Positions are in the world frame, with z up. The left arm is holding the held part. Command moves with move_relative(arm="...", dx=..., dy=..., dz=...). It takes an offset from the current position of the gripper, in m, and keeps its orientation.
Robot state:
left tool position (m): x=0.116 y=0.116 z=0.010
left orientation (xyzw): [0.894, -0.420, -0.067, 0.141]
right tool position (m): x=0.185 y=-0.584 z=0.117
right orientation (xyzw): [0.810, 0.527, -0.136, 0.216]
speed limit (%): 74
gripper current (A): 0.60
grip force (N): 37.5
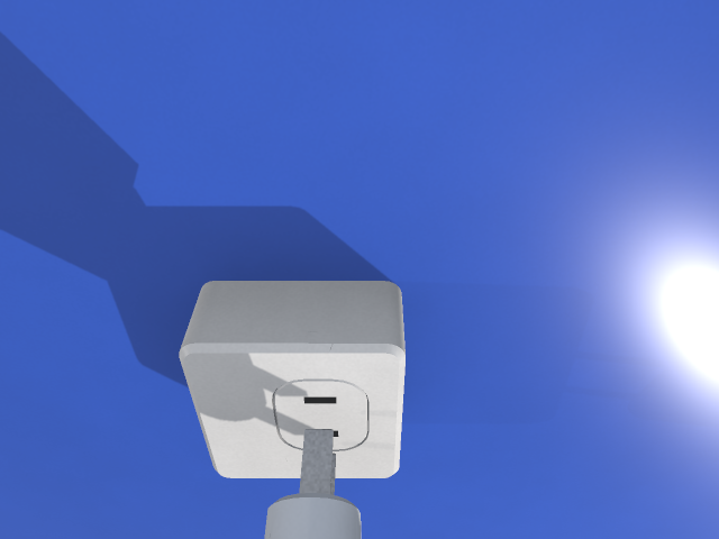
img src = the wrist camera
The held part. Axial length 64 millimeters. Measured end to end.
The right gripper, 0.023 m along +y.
move_relative(arm="right", dx=0.000, dy=0.023, dz=0.000)
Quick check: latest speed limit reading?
74%
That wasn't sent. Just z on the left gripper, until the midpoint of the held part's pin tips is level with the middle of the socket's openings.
move_relative(arm="left", dx=0.000, dy=0.000, dz=-0.004)
